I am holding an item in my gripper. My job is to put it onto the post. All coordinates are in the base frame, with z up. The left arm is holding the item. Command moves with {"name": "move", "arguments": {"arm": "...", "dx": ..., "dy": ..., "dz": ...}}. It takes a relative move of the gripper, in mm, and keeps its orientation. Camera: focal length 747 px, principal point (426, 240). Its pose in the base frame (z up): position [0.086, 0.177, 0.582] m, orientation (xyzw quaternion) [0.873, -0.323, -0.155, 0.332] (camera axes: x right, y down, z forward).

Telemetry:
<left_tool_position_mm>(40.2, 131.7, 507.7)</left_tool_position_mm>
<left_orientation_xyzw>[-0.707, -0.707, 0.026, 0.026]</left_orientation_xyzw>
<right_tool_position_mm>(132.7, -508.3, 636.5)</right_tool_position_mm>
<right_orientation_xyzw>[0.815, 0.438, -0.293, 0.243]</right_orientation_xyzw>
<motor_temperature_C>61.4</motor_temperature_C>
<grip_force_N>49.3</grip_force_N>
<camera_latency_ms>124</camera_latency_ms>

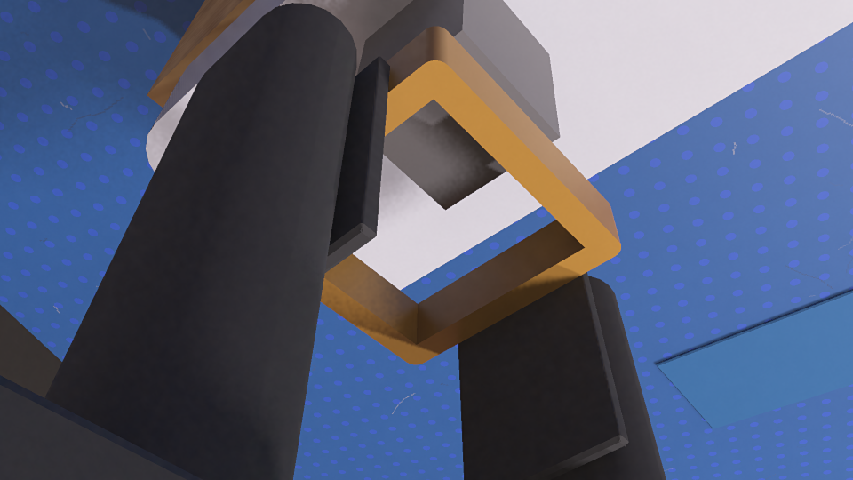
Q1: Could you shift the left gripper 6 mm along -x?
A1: {"name": "move", "arguments": {"arm": "left", "dx": -6.0, "dy": 0.0, "dz": 0.0}}
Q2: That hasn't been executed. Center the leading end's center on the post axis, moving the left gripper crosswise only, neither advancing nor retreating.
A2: {"name": "move", "arguments": {"arm": "left", "dx": 4.6, "dy": 0.1, "dz": 0.0}}
